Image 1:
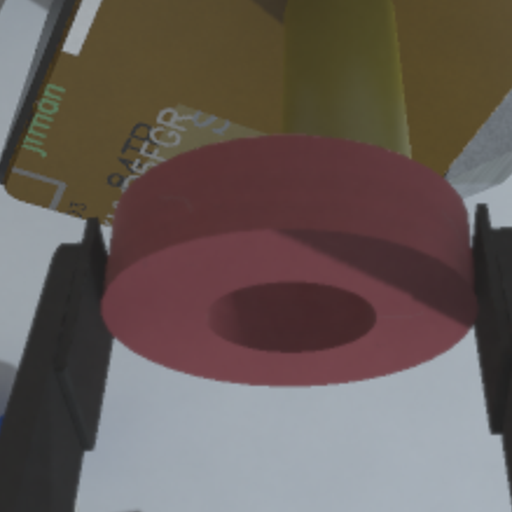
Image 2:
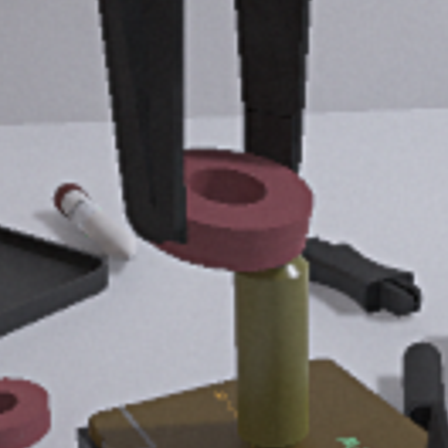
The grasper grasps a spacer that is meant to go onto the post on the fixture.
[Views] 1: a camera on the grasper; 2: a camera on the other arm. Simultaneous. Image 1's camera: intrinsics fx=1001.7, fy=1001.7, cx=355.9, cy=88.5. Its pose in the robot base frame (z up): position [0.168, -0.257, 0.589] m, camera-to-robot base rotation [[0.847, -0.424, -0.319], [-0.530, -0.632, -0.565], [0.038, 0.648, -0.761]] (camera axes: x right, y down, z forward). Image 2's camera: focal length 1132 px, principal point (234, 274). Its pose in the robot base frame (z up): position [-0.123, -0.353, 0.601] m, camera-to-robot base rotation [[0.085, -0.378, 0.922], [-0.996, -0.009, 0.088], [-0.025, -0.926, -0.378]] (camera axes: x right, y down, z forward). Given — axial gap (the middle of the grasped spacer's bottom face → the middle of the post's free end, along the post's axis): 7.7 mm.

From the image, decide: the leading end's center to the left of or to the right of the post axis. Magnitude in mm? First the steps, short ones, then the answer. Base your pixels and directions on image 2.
Leading end at (220, 227), post at (270, 257)
Gap along the axis ≈ 7.7 mm
Pushed straight on, it lands at (221, 258)
Its miss has a component of 48.7 px to the left
Scale that way ≈ 4.34 px/mm
Offset = 48.7 / 4.34 = 11.2 mm
=> Left, 11.2 mm
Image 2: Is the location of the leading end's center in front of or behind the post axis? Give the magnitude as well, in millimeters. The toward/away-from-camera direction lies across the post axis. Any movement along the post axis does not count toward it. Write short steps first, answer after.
Image 2: leading end at (220, 227), post at (270, 257)
Image 1: leading end at (292, 231), post at (348, 233)
Let g be the gap along the axis, d the offset away from image 2's camera, and s the offset to the right in image 2
s ≈ -11.2 mm
In image 2 it looks 7.1 mm out along the axis: 0.93 g + 0.36 d + 0.01 s = 7.1
In image 1 it looks -6.3 mm across the axis (right is positive): 0.82 d + 0.58 s = -6.3
Solving: g = 7.7 mm, d = 0.2 mm
=> Behind, 0.2 mm
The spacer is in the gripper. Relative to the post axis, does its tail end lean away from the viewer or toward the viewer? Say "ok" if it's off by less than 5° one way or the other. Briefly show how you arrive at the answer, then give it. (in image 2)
If it were straight, the spacer would be seen about 70° from end-on
It's seen about 62° from end-on
Its tail end leans 70 - 62 = 8° toward the viewer, so its leading end points away from the viewer
=> Toward
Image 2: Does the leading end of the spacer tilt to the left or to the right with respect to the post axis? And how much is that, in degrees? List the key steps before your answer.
Leading end at (220, 227)
10 mm back along its center line: (227, 188)
If it were straight, that would be at (219, 185)
The difference has a component of 7.5 px to the right
At about 4.46 px/mm, that's 7.5 / 4.46 = 1.7 mm
Its tail end leans asin(1.7 / 10) = 10° that way, so its leading end points to the left
=> Left, 10°
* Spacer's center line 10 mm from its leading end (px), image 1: (291, 315)
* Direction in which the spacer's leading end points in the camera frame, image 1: [-0.02, -0.80, 0.60]
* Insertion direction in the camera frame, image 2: [0.02, 0.93, 0.38]
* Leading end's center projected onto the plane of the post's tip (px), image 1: (293, 183)
